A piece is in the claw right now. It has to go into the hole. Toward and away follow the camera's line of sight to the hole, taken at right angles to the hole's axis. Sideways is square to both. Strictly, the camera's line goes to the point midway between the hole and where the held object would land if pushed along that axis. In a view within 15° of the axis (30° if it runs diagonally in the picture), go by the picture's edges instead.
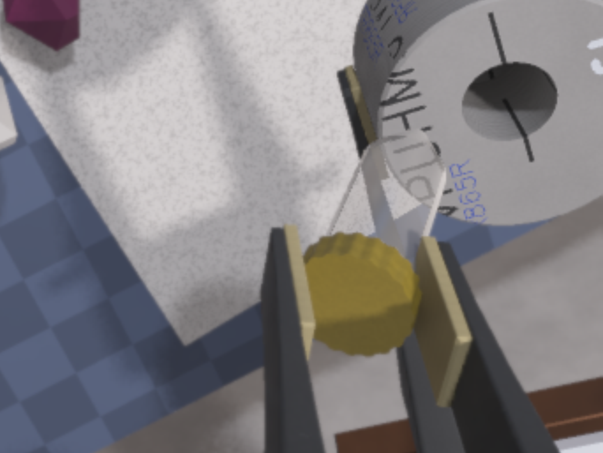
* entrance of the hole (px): (509, 102)
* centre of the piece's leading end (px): (416, 137)
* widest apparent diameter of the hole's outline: 98 px
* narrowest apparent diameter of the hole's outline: 76 px
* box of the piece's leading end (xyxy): [405, 128, 426, 145]
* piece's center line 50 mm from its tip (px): (363, 270)
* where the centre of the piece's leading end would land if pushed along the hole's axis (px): (405, 109)
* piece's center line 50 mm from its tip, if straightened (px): (476, 290)
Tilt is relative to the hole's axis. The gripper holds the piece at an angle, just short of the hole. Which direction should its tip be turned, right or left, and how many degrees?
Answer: Left, 18 degrees
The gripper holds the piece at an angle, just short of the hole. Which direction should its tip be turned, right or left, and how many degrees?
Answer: Left, 18 degrees
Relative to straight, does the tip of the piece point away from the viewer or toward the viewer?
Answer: away
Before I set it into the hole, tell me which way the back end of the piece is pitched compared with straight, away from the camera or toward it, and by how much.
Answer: Toward the camera by 12°
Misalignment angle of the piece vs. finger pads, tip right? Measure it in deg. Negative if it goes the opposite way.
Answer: 22
